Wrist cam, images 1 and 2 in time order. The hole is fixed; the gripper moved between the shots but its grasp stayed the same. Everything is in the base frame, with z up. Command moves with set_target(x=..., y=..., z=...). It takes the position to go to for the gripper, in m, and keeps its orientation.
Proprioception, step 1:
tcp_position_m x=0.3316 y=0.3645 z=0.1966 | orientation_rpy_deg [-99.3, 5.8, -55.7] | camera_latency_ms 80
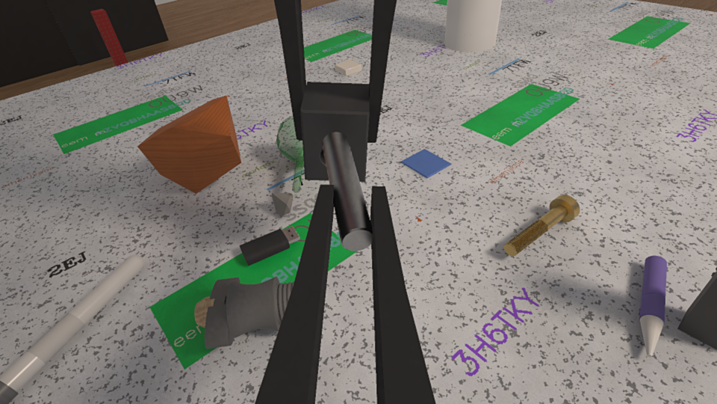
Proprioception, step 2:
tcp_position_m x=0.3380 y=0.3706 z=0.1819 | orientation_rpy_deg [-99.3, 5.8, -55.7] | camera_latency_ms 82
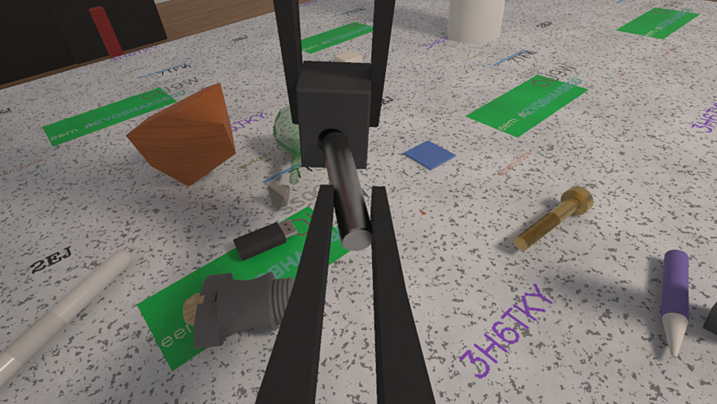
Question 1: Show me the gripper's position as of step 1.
x=0.3316 y=0.3645 z=0.1966
